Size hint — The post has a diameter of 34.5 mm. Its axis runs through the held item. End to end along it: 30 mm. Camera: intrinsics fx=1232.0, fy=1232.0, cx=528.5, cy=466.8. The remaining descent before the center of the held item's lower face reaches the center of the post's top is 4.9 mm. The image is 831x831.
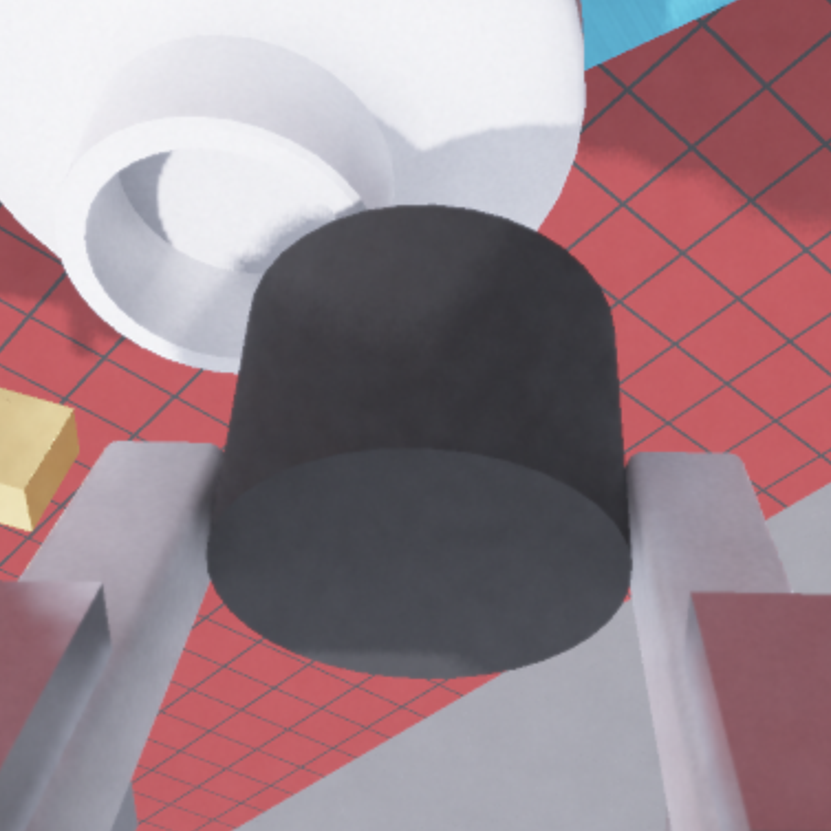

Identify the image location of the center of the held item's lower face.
(433, 343)
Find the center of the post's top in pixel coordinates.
(221, 261)
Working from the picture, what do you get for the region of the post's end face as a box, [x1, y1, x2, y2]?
[61, 127, 377, 373]
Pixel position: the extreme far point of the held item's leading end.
(405, 453)
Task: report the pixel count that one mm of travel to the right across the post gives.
9.7
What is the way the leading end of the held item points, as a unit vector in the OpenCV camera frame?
[-0.01, -0.79, 0.61]
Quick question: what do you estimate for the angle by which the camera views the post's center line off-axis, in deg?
41 deg
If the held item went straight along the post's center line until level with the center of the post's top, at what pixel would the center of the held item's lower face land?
(435, 314)
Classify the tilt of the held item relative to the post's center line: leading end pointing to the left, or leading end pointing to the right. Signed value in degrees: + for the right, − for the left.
-1
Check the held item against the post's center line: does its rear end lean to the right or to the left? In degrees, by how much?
right, 1 deg
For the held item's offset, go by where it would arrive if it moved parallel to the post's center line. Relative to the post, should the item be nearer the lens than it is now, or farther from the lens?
Nearer
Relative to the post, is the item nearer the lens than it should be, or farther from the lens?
Farther
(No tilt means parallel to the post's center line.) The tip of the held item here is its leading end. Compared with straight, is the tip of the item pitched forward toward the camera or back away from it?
The tip is pitched forward toward the camera.
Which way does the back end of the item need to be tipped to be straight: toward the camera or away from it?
The back end needs to be tipped toward the camera.
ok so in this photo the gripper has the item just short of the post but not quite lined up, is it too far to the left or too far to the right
too far to the right
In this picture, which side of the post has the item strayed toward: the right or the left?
It has strayed toward the right.
